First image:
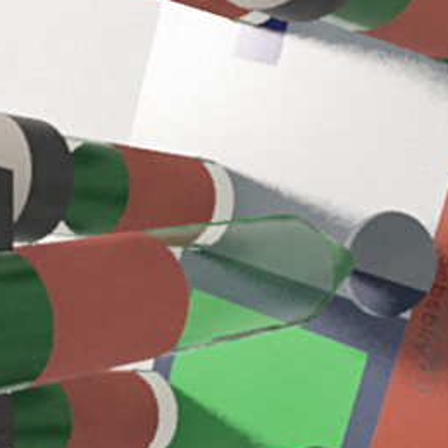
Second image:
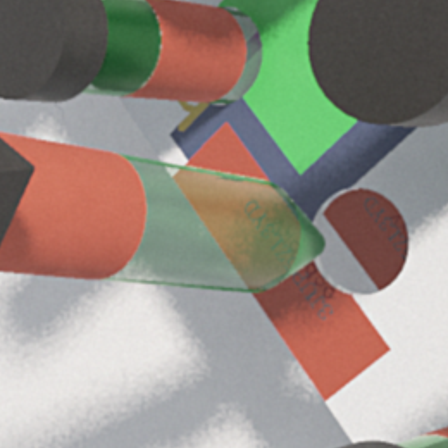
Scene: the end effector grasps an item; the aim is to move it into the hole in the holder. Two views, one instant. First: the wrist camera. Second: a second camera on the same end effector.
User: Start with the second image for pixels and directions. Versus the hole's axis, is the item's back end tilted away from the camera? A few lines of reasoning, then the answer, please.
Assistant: If it were straight, the item would be seen about 30° from end-on
It's seen about 35° from end-on
Its back end leans 35 - 30 = 5° away from the camera, so its tip points toward the camera
Final answer: yes
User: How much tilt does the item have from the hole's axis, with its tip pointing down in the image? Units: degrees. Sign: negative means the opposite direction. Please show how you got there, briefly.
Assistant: Tip at (313, 243)
50 mm back along its center line: (28, 206)
If it were straight, that would be at (59, 263)
The difference has a component of 60.5 px up in the image
At about 9.77 px/mm, that's 60.5 / 9.77 = 6.2 mm
Its back end leans asin(6.2 / 50) = 7° that way, so its tip points down in the image
Final answer: 7
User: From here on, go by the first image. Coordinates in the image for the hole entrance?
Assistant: (387, 263)
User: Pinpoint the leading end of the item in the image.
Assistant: (342, 261)
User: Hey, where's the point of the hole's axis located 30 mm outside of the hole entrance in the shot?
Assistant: (262, 252)
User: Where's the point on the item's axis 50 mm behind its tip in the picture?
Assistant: (73, 307)
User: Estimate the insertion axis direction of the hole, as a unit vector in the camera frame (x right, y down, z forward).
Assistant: [0.69, 0.00, 0.72]
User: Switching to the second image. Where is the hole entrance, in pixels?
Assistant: (358, 241)
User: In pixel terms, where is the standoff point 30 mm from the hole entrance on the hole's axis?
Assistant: (235, 251)
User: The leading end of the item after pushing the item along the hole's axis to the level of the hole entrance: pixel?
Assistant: (357, 240)
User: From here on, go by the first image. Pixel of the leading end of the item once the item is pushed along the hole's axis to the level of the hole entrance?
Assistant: (387, 264)
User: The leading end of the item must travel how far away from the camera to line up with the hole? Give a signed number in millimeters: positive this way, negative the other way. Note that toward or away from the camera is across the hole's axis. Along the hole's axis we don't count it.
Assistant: 0.0
